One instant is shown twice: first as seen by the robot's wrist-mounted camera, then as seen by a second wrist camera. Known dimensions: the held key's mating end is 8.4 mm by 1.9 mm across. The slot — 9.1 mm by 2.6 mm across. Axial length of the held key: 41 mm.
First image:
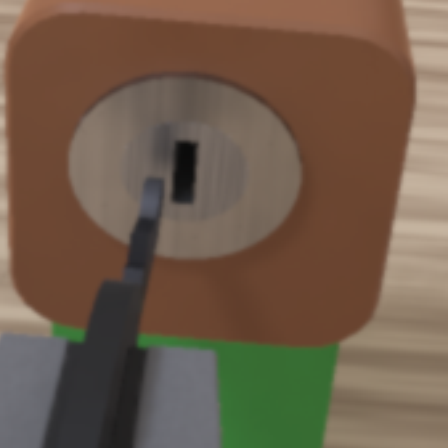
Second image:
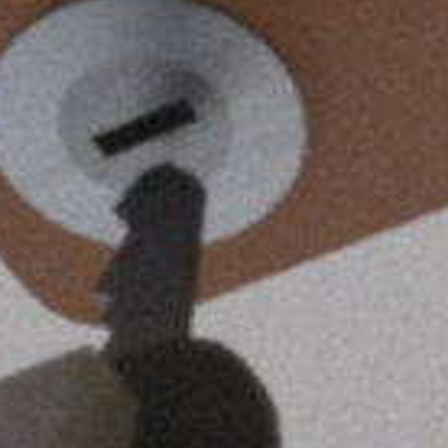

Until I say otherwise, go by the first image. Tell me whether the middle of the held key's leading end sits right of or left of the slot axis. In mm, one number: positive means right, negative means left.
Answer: -2.9
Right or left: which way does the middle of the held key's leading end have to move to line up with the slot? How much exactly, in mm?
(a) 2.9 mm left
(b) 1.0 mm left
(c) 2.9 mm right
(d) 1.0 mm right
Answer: c
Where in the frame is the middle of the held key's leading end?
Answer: (156, 186)
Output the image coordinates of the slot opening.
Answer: (184, 172)
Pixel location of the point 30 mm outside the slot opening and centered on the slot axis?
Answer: (147, 434)
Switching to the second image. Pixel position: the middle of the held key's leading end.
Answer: (160, 173)
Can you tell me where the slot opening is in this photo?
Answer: (145, 128)
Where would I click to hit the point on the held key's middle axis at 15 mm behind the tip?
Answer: (135, 333)
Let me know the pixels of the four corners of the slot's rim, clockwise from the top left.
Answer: (89, 137), (185, 96), (201, 119), (106, 159)
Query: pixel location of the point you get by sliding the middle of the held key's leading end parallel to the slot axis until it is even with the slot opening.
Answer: (164, 152)
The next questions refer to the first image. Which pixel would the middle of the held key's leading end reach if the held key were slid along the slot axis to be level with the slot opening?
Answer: (158, 171)
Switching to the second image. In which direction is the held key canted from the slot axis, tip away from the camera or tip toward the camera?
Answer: toward
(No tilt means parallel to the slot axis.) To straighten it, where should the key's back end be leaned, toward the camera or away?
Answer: It should be leaned toward the camera.
